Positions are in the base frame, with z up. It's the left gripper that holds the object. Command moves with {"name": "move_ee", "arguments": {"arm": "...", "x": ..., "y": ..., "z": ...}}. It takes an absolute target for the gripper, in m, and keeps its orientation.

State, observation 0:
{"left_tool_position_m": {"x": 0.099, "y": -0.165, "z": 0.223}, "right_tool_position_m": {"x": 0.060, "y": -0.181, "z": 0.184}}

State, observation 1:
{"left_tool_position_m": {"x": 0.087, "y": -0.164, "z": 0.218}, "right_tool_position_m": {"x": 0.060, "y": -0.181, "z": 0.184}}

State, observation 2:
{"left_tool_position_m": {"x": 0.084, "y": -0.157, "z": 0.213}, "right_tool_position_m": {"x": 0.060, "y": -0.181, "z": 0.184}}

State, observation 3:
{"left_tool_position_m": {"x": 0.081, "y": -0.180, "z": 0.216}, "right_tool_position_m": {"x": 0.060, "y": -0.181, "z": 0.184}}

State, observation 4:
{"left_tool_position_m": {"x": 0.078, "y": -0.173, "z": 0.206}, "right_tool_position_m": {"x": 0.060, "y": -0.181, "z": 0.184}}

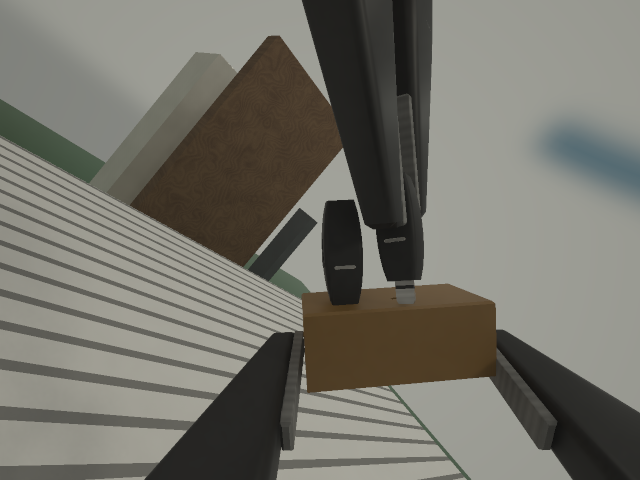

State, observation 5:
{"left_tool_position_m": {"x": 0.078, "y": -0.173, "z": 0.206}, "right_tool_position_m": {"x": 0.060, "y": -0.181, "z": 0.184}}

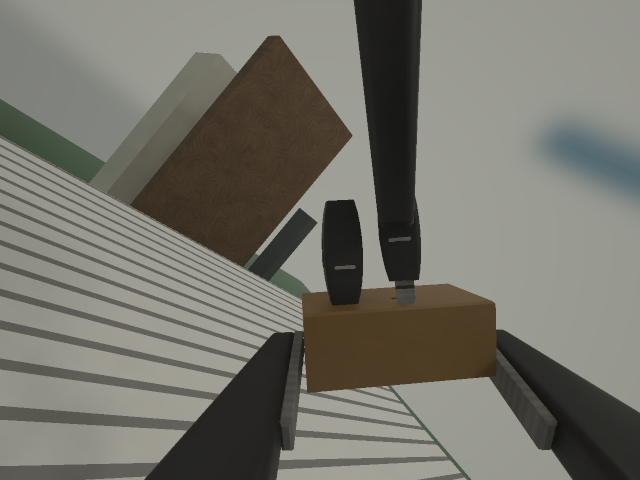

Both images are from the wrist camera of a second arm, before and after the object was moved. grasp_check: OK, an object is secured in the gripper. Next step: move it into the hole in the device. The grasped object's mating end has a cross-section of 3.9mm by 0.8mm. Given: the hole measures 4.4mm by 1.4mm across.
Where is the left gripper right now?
{"x": 0.078, "y": -0.173, "z": 0.206}
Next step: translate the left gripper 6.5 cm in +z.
{"name": "move_ee", "arguments": {"arm": "left", "x": 0.078, "y": -0.173, "z": 0.271}}
